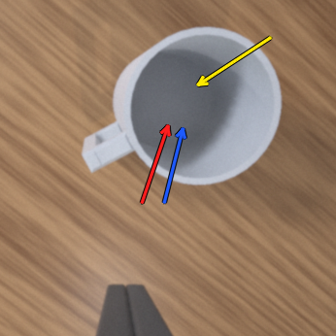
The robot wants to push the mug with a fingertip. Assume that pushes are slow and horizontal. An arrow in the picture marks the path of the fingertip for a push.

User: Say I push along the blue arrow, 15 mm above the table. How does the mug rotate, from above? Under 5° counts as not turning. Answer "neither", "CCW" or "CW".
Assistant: CCW

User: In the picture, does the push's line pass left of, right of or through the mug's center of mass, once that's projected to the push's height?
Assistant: Right of it

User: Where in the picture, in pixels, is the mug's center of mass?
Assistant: [168, 108]

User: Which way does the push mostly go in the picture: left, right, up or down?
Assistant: up

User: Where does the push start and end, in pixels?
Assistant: From [164, 202] to [182, 129]
